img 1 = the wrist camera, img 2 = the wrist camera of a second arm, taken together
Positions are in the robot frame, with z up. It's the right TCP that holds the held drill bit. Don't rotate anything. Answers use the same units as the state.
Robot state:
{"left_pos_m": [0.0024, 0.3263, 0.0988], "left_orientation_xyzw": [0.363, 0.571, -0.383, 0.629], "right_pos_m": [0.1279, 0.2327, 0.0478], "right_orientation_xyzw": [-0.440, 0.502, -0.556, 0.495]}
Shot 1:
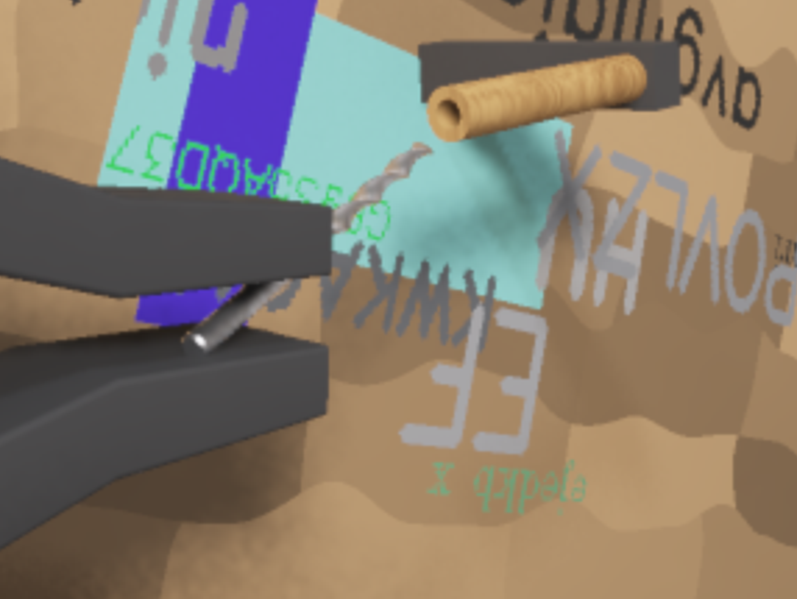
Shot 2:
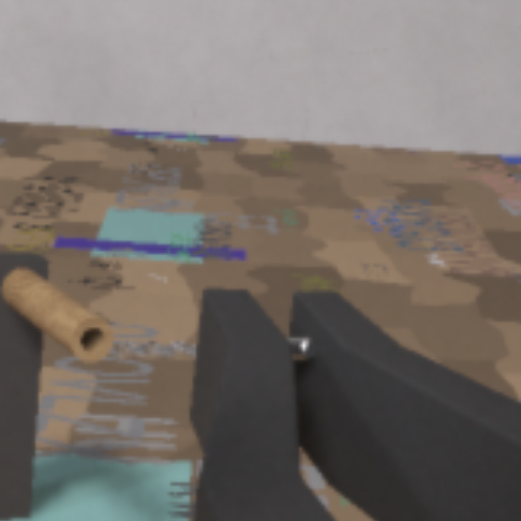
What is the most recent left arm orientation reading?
[0.363, 0.571, -0.383, 0.629]
